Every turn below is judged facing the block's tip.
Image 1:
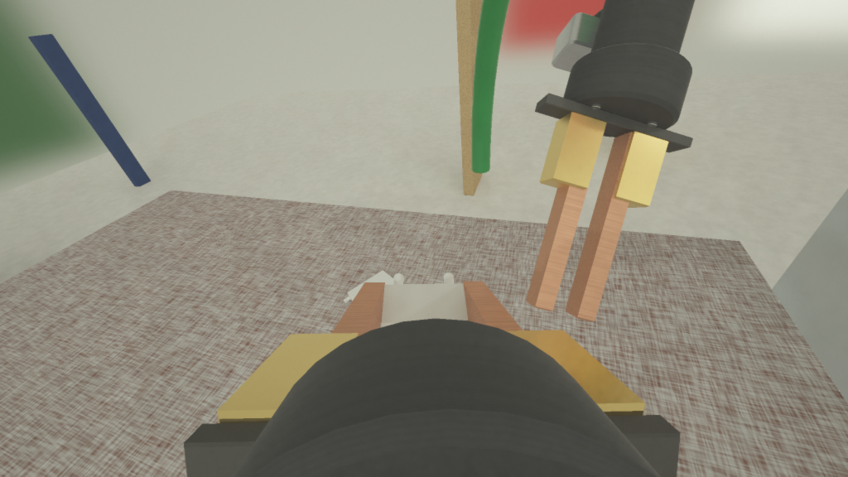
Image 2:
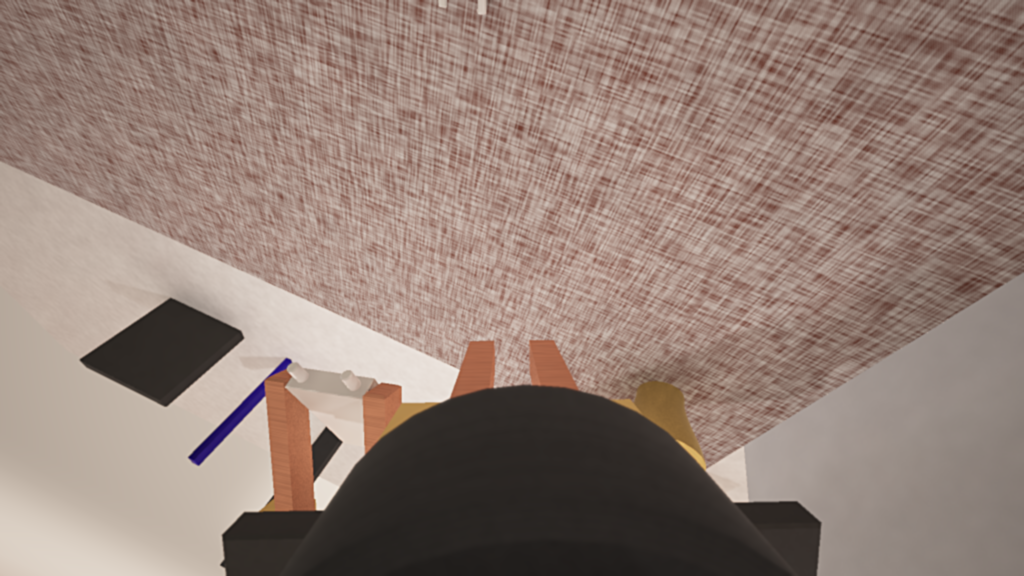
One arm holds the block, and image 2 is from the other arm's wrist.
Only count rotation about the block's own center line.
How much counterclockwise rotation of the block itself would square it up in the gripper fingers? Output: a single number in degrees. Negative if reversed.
0
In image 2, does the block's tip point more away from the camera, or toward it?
Toward
